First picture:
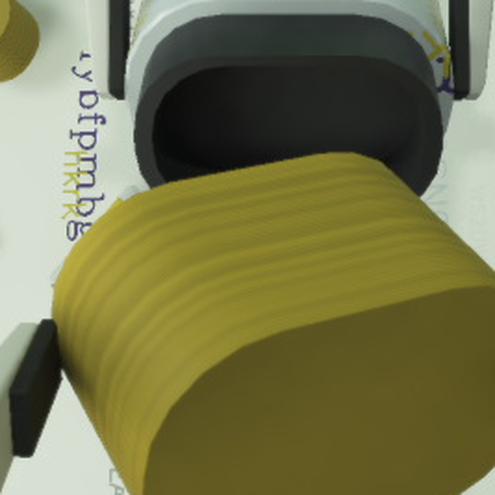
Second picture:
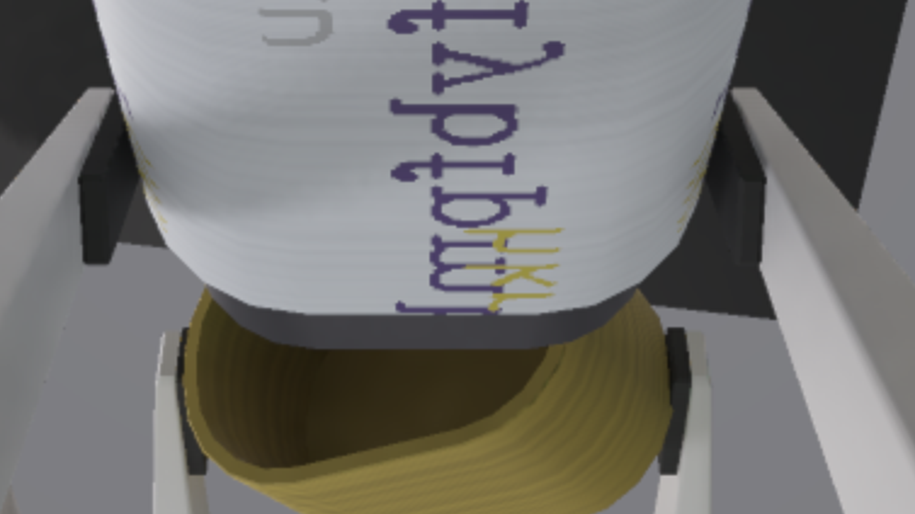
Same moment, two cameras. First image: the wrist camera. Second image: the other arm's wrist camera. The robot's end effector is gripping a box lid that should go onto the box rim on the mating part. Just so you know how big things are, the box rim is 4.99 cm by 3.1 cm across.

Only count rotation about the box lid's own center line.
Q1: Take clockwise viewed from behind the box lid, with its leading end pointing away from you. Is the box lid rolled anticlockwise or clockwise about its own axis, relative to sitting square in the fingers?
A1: Clockwise

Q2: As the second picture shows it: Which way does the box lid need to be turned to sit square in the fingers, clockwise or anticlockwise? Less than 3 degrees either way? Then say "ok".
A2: Clockwise
